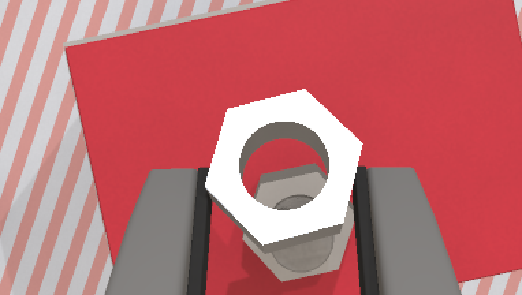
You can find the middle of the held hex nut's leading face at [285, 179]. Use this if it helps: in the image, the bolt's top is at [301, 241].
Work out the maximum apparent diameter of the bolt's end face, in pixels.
64 px
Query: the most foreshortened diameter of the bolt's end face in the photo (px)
63 px
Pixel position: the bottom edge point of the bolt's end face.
[301, 273]
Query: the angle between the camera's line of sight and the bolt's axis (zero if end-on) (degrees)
14°
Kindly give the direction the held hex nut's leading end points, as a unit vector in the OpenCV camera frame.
[0.00, 0.33, 0.94]
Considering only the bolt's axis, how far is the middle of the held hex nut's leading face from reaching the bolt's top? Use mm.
Can't tell exactly from nearly end-on: roughly 15 to 33 mm. A side view would settle it.
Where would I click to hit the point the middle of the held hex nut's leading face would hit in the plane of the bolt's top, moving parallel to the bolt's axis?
[282, 149]
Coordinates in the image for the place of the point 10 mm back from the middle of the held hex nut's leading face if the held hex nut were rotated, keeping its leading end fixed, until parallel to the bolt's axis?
[286, 193]
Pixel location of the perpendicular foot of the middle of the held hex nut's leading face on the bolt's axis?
[307, 290]
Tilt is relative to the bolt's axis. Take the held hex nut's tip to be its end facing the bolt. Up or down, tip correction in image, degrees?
Up 22°
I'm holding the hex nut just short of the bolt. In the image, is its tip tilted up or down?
Down
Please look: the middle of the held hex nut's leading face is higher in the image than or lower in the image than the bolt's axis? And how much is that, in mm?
higher, 16.4 mm
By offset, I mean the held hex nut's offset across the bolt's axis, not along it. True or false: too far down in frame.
False
